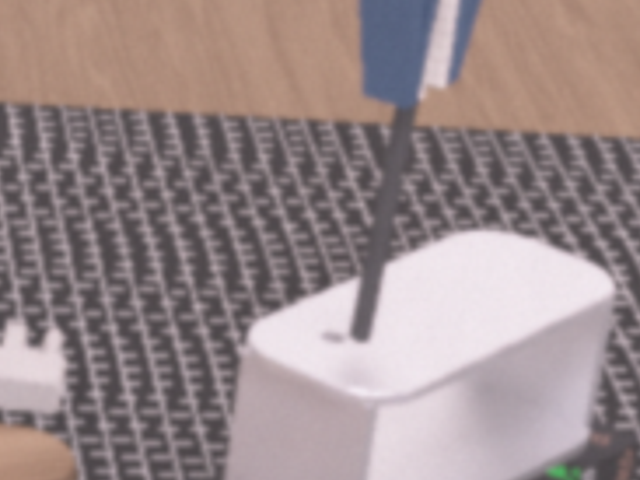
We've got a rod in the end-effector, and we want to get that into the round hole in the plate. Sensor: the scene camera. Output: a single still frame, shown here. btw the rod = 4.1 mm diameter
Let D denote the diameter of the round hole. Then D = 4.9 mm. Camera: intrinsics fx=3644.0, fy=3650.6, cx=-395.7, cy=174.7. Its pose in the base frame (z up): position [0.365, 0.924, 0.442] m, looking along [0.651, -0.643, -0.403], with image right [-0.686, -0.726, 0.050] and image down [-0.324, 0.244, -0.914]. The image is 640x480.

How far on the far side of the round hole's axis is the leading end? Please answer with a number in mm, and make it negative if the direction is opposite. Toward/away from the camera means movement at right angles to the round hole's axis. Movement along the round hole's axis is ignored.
-5

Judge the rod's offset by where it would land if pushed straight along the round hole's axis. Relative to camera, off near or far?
Near

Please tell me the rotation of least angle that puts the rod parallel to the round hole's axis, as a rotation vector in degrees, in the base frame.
[-8, -1, 0]

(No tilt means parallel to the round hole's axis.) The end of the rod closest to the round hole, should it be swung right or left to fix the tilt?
It should be swung right.

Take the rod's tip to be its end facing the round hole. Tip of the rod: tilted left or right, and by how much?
Left by 3°

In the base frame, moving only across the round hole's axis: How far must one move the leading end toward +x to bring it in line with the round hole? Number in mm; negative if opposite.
+7
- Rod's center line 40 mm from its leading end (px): (401, 133)
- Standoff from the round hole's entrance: 3 mm
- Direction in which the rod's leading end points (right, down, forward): [-0.13, 0.95, 0.30]
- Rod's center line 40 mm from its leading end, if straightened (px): (388, 140)
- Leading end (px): (359, 340)

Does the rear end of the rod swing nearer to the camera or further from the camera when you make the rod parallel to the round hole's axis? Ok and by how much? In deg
Nearer, 7 deg

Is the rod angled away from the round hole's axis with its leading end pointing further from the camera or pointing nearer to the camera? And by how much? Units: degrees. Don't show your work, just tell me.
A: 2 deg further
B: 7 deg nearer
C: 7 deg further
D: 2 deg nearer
B
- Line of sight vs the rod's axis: 72 deg

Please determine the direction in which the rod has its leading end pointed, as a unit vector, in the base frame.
[-0.02, 0.13, -0.99]
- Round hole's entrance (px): (332, 337)
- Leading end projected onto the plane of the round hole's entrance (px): (357, 353)

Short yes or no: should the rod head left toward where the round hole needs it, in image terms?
Yes

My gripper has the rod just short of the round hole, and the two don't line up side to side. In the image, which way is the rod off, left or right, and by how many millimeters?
Right, 5 mm
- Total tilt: 8 deg
